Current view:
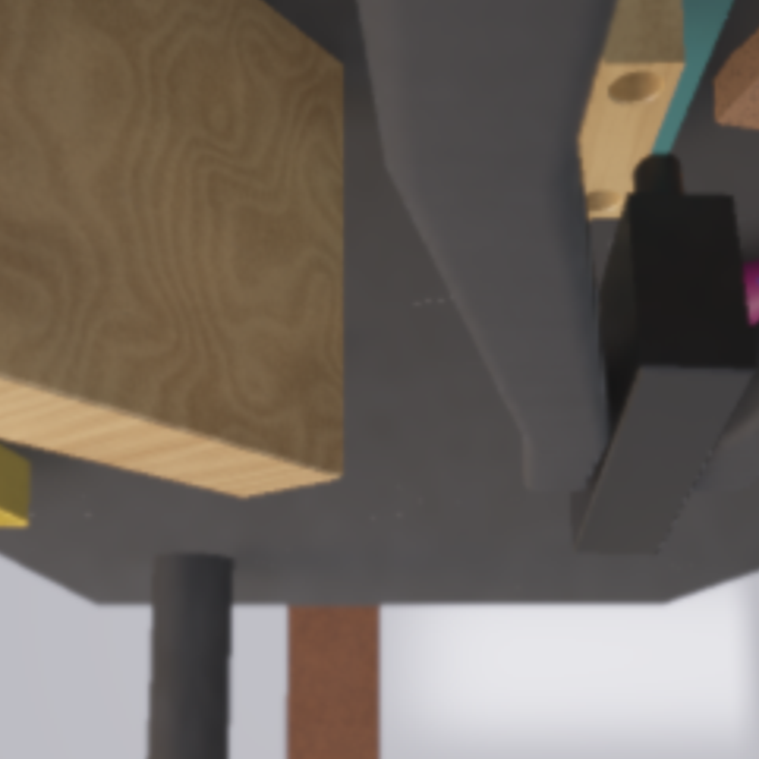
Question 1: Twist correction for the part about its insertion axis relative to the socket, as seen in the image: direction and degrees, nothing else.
counterclockwise 2.1°

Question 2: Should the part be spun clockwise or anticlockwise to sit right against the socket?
anticlockwise

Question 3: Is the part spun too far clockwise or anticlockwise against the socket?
clockwise

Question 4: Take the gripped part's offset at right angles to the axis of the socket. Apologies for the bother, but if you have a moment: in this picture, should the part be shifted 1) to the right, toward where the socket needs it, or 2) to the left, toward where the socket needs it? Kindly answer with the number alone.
2

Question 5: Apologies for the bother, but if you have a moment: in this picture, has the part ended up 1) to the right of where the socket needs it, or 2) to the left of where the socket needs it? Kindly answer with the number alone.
1

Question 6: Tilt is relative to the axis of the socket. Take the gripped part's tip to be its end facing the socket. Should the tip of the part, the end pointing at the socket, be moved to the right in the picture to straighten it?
Yes

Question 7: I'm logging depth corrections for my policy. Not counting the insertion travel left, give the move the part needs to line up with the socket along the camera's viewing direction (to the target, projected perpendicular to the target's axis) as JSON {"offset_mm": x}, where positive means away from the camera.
{"offset_mm": -2.2}

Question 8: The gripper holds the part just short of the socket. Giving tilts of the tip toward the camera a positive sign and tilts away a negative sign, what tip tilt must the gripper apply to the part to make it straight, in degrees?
+16.9°

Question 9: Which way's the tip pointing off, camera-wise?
Away from the camera.

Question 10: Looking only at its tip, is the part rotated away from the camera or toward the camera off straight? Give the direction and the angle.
Away from the camera, 16.9°
